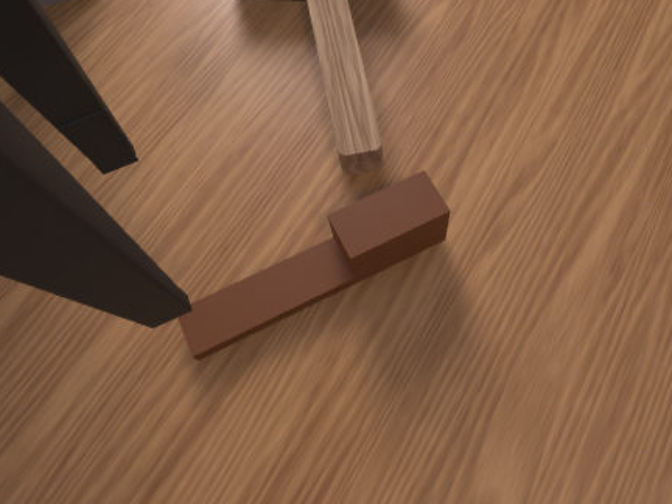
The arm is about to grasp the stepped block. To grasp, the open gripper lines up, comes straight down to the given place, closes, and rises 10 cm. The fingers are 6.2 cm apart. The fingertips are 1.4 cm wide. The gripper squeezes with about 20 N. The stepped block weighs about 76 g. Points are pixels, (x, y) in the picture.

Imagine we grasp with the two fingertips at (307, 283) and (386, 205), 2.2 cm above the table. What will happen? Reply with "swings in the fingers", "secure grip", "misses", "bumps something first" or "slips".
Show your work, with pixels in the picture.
Way in: a finger hits the stepped block at (383, 189).
Answer: bumps something first
